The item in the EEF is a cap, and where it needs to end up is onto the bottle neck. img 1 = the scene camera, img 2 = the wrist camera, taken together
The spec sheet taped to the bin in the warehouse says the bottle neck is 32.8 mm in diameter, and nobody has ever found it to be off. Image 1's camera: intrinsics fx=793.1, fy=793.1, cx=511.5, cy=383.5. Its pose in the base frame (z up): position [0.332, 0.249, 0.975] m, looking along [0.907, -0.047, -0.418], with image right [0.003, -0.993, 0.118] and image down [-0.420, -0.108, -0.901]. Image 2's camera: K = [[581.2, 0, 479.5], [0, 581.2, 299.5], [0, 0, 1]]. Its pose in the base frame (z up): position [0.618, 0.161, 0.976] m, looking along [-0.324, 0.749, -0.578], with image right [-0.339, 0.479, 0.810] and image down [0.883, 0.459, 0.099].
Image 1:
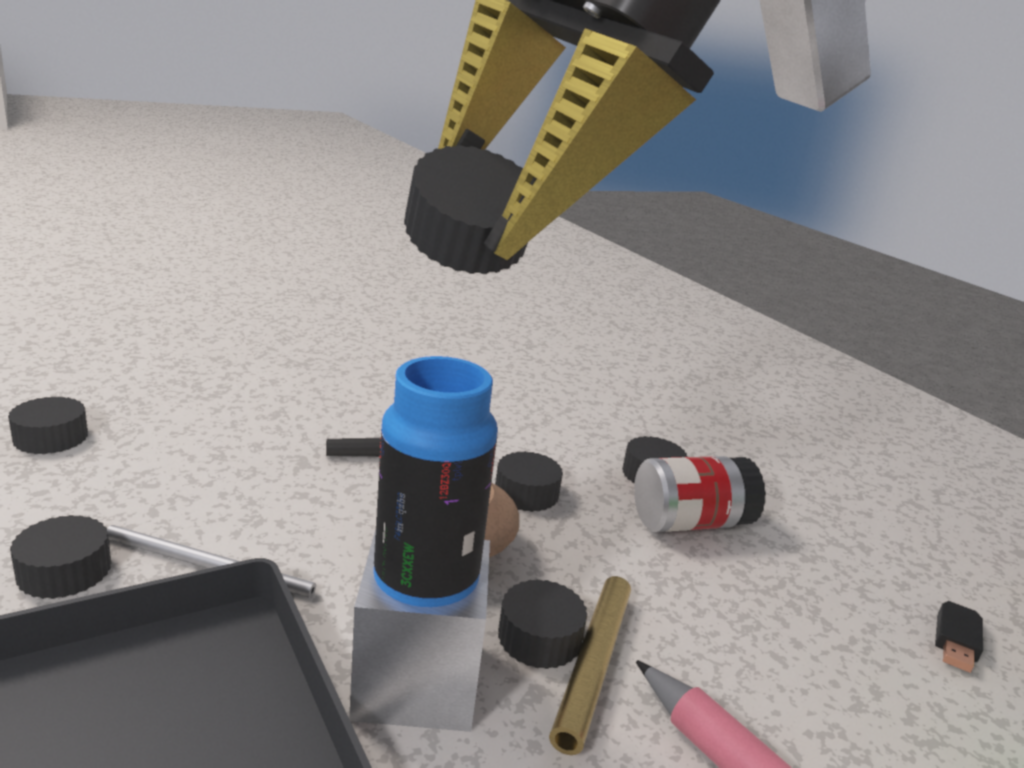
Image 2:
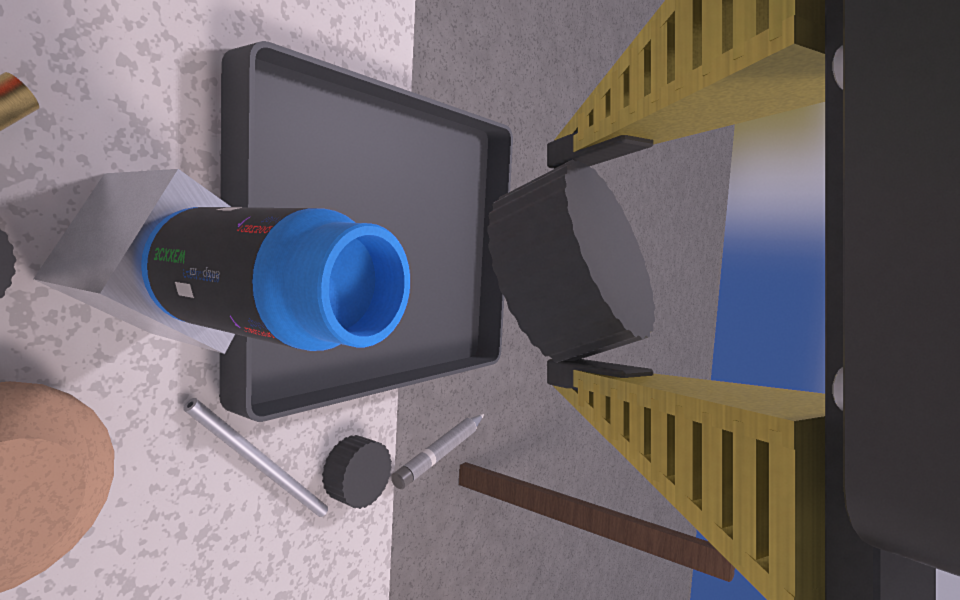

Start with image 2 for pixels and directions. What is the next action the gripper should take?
Tilt the cap's rear end 25 degrees toward the bottom of the picture and 2 degrees nearer to the camera, pivoting on its leading end. Shift the cap 6.2 mm toward the bottom of the picture. Then push it straight on.
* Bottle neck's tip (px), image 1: [444, 374]
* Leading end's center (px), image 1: [466, 231]
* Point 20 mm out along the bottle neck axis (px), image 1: [450, 319]
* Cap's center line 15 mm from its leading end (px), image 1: [476, 191]
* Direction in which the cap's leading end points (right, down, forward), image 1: [-0.25, 0.63, 0.73]
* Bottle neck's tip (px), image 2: [369, 286]
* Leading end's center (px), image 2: [540, 277]
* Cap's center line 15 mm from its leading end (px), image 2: [604, 251]
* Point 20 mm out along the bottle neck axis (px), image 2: [426, 293]
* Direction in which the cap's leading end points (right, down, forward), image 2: [-0.80, 0.33, 0.50]
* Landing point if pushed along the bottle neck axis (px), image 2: [371, 262]
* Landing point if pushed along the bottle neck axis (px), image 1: [451, 382]

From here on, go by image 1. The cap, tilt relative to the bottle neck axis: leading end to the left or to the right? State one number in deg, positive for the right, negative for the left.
-8

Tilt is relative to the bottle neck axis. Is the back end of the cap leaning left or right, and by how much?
Right, 8°

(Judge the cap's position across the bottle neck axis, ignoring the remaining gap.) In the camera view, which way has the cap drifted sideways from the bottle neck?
To the right

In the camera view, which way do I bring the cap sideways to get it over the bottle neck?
To the left
